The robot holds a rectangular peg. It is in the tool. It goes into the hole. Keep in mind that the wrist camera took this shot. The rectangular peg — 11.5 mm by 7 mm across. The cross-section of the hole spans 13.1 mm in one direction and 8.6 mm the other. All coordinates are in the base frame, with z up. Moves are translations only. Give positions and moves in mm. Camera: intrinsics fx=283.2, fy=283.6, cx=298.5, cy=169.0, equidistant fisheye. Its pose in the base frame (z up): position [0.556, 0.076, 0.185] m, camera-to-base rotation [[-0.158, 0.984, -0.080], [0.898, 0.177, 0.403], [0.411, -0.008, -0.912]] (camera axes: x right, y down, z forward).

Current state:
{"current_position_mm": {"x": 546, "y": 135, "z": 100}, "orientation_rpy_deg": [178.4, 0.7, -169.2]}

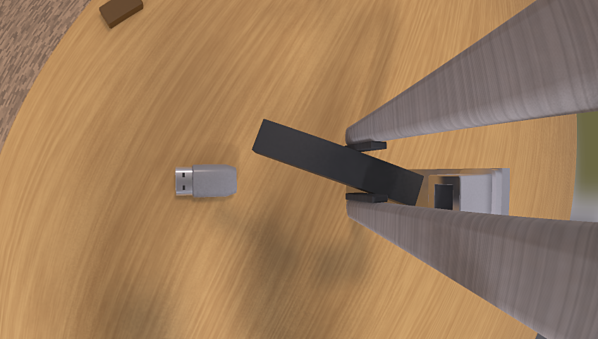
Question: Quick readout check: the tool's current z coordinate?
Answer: 100

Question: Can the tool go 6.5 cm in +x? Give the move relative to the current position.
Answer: {"x": 65, "y": 0, "z": 0}

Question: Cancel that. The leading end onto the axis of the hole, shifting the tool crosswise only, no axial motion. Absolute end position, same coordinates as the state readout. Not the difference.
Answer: {"x": 550, "y": 136, "z": 105}
